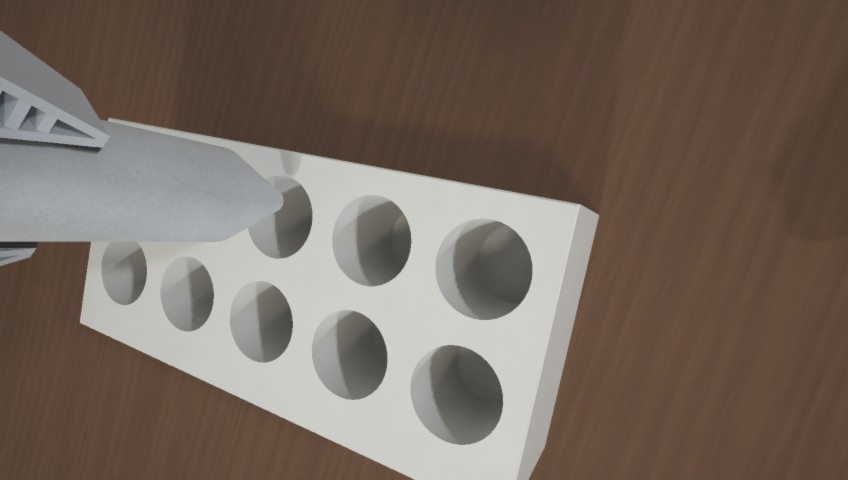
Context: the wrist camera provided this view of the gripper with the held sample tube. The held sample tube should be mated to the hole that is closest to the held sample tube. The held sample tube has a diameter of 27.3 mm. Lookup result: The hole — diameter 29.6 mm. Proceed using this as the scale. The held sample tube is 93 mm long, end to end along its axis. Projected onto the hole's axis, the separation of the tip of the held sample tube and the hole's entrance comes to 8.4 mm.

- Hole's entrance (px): (278,217)
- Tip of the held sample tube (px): (275,200)
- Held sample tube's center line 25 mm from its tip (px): (215,194)
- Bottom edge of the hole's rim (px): (275,258)
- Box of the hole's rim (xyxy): [246, 175, 312, 258]
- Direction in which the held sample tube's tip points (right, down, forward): [0.41, 0.00, 0.91]
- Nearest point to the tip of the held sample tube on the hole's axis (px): (261,215)
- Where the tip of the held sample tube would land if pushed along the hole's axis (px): (291,202)
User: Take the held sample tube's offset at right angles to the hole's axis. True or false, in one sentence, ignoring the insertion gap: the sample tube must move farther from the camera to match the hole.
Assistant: True, it must move farther from the camera.
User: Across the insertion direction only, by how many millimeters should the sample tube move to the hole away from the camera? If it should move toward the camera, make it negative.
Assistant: +5.4 mm
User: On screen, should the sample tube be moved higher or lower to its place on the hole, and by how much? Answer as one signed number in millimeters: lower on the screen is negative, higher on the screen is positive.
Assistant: -5.4 mm
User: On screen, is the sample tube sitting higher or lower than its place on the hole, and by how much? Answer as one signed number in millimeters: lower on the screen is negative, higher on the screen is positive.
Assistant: +5.4 mm
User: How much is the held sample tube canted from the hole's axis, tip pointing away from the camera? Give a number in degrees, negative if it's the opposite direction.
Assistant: 0
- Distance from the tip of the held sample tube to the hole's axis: 7.7 mm
